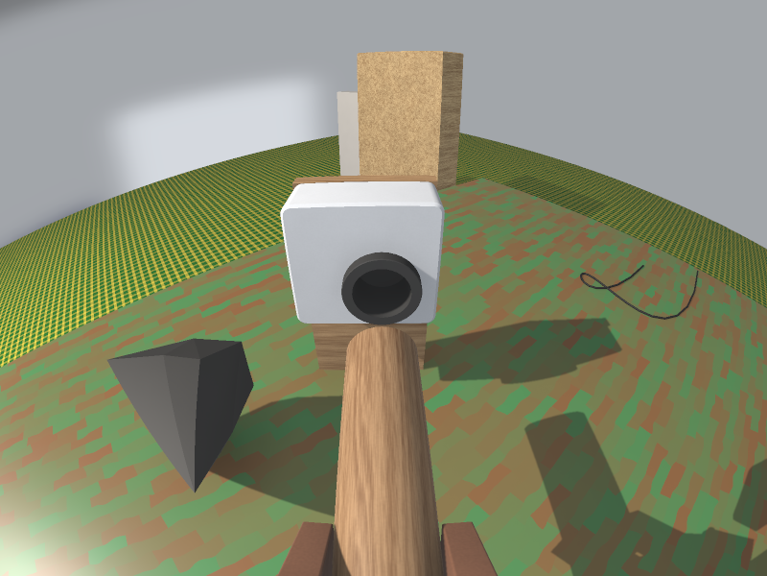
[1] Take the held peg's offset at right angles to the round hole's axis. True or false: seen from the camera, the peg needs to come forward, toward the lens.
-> True
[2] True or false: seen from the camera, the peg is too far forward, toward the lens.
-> False
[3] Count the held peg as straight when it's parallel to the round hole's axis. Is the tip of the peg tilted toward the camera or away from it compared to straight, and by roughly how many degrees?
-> Away from the camera, 2°
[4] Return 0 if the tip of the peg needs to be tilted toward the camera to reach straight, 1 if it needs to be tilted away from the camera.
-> 0
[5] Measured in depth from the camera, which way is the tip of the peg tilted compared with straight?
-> Away from the camera
